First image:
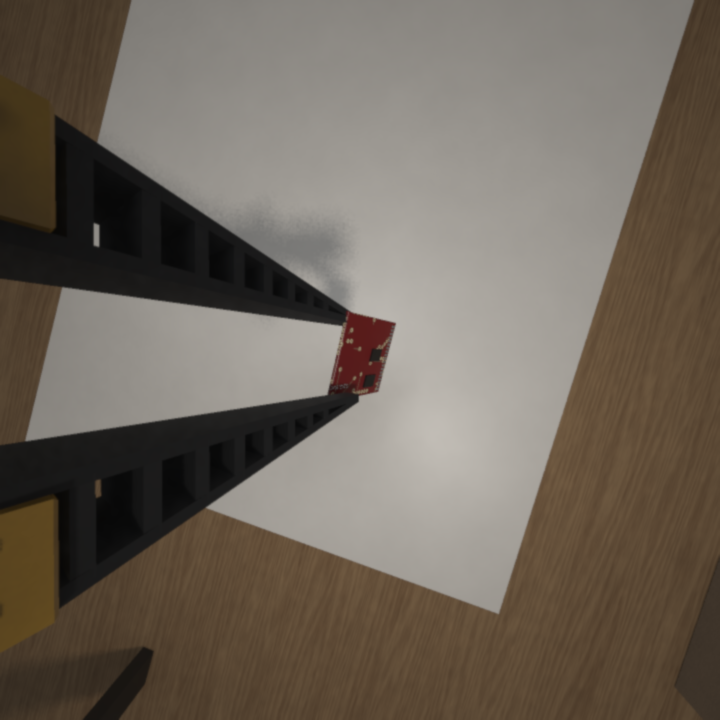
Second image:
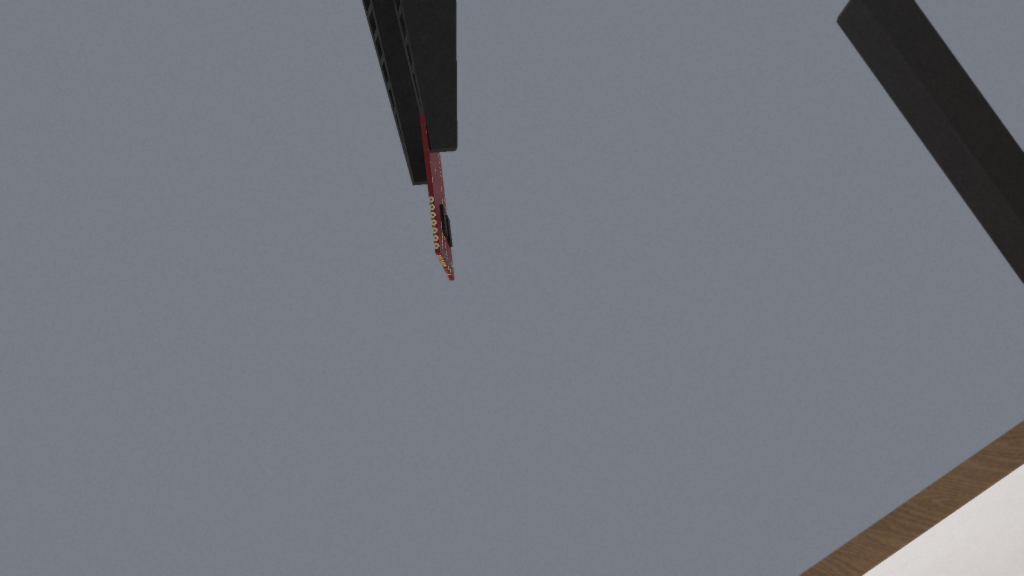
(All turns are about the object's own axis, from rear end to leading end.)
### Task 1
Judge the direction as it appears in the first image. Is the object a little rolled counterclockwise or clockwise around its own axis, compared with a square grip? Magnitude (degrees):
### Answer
Clockwise, 16.0 degrees
